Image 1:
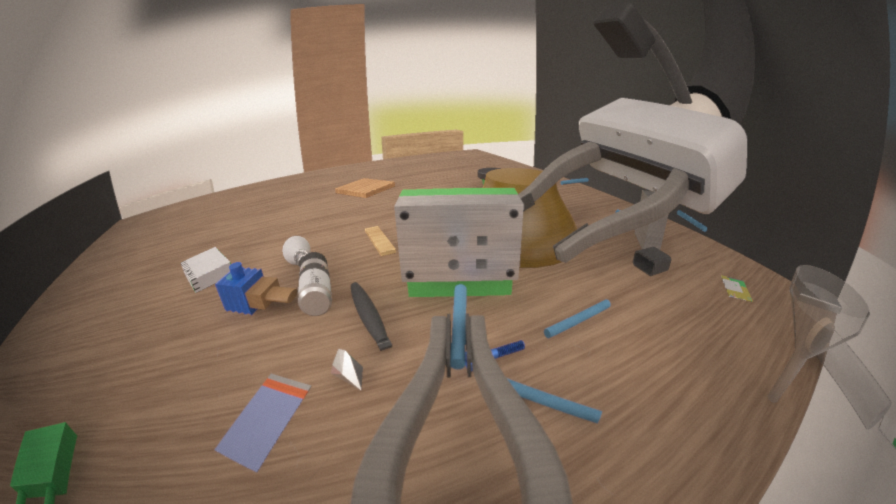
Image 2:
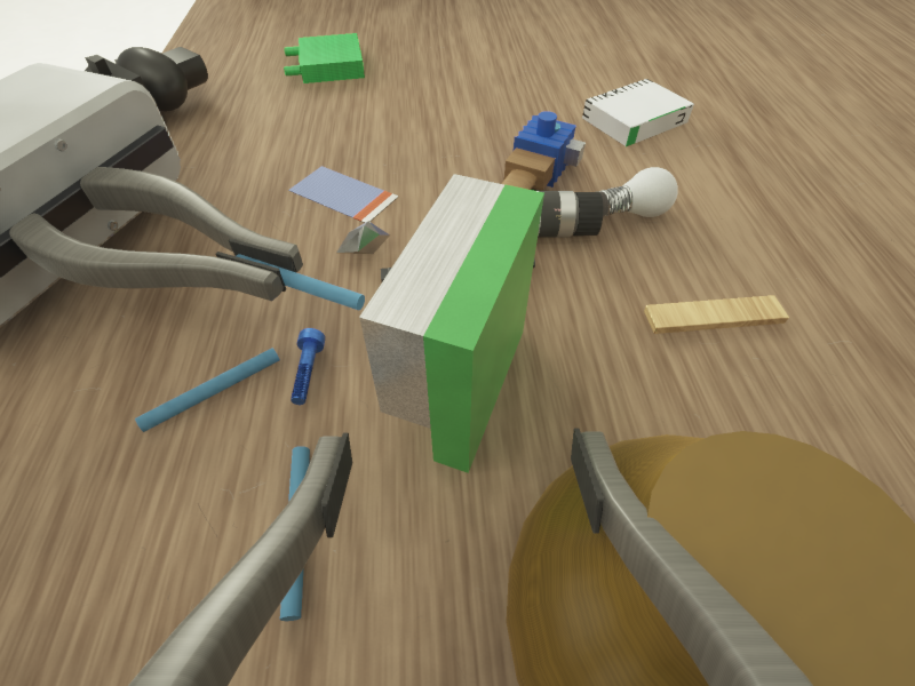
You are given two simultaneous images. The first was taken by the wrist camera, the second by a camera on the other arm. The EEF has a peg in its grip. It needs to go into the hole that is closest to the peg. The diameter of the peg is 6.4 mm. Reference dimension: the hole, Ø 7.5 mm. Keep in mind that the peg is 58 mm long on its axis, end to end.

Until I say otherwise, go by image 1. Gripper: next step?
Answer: Swing the peg's back end 2 degrees to the right, pivoting on its tip. Move the peg 3.6 mm to the left and 1.9 mm toward the viewer. Then guide it straight in.
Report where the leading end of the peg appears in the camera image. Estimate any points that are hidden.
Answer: [460, 289]
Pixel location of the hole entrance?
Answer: [453, 264]
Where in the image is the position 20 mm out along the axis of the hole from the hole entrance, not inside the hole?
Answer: [453, 281]
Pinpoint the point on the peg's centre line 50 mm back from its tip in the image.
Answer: [458, 351]
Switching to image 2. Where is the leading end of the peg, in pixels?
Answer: [360, 302]
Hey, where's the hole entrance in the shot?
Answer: [423, 309]
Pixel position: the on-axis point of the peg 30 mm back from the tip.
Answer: [295, 280]
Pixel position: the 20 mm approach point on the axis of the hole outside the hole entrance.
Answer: [376, 296]
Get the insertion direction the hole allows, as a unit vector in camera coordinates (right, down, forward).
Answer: [0.94, 0.27, -0.22]
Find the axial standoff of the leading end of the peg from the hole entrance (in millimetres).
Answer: 25.0 mm
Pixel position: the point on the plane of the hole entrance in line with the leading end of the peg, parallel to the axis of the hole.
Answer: [420, 319]
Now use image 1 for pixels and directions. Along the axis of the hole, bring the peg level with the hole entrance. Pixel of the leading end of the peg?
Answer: [459, 267]
